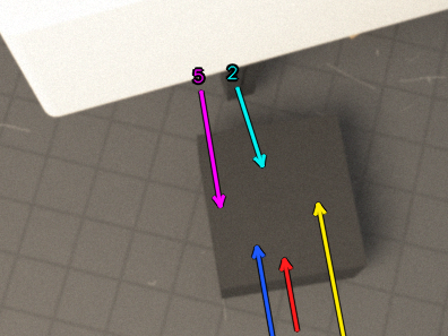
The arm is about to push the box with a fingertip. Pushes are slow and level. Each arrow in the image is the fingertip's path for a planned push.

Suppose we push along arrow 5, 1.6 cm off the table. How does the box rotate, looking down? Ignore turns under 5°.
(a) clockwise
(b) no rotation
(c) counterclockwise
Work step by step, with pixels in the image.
The push goes from (201, 91) to (220, 205).
In the image, it goes mostly down.
The center of mass is at (277, 208).
The push's line passes left of the center of mass.
Pushing down, left of the center of mass, turns it counterclockwise.
Answer: c
